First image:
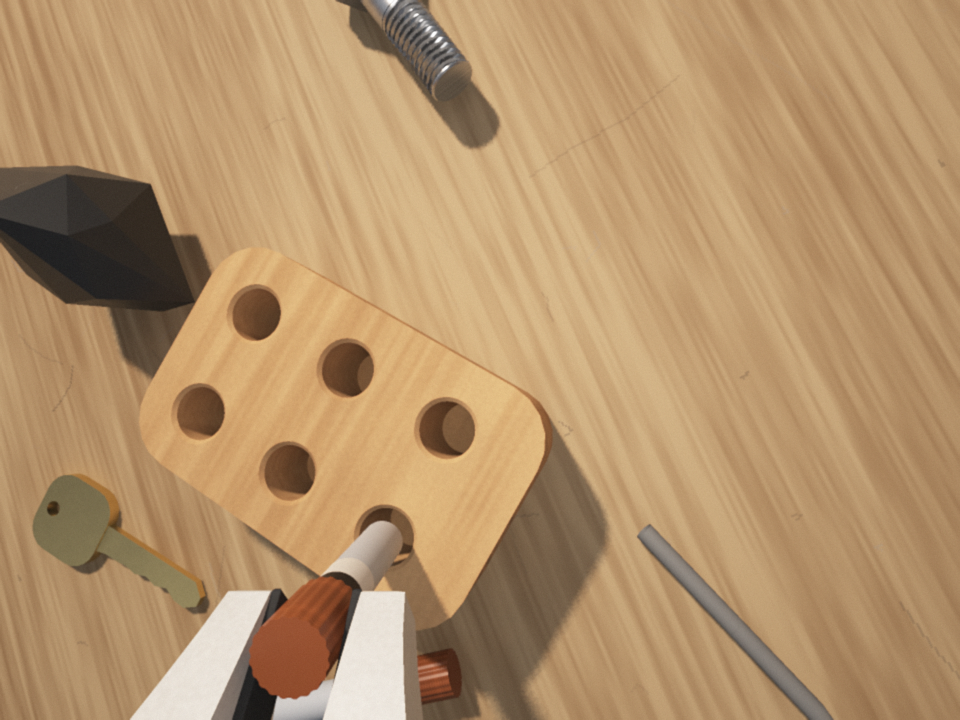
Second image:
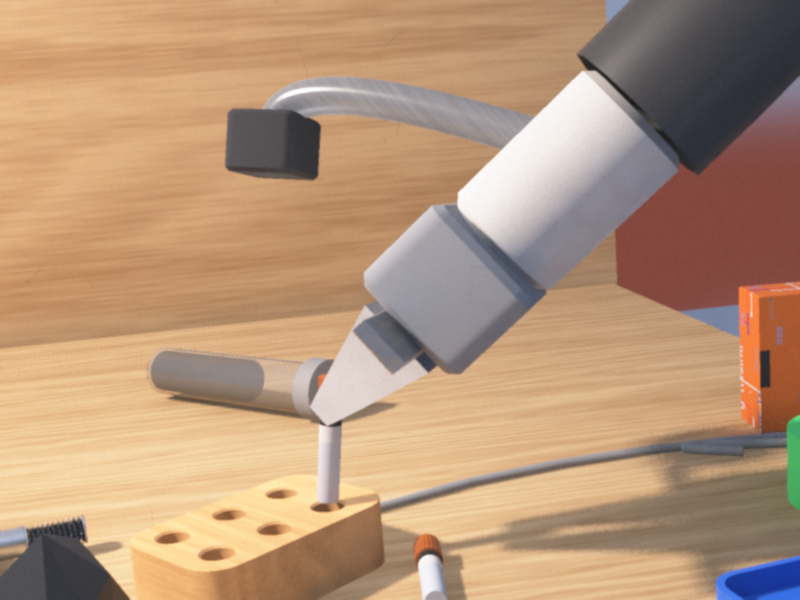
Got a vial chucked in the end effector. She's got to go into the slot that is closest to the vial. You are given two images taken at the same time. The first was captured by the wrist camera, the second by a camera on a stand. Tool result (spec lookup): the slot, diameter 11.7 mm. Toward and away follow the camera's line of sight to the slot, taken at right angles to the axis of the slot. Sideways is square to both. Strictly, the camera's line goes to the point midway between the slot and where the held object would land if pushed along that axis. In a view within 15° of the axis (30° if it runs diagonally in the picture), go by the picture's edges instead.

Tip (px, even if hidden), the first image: (383, 539)
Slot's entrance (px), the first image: (384, 538)
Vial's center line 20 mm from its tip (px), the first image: (353, 577)
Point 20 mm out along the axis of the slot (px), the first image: (343, 562)
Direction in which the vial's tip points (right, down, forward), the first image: [0.08, 0.00, 1.00]
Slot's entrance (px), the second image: (328, 505)
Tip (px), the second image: (328, 500)
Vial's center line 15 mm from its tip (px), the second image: (329, 460)
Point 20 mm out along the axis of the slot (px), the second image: (323, 452)
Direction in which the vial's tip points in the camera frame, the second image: [-0.04, 0.99, 0.11]
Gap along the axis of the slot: 0.17 cm
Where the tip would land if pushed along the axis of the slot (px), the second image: (328, 505)
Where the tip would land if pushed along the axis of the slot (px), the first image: (386, 538)
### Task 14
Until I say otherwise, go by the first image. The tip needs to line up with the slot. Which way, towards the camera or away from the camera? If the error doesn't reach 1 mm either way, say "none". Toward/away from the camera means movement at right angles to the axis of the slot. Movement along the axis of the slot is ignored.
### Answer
none
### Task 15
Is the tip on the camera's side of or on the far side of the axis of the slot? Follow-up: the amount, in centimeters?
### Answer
0.04 cm to the camera's side
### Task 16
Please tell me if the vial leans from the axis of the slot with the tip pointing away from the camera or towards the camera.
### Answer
Away
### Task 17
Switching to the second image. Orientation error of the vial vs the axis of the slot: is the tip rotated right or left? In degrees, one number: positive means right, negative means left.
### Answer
-7
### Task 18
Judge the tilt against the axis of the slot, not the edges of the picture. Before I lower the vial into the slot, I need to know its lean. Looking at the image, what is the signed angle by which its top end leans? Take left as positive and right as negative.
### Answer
-7°
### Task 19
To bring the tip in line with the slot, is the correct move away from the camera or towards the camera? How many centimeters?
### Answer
0.04 cm towards
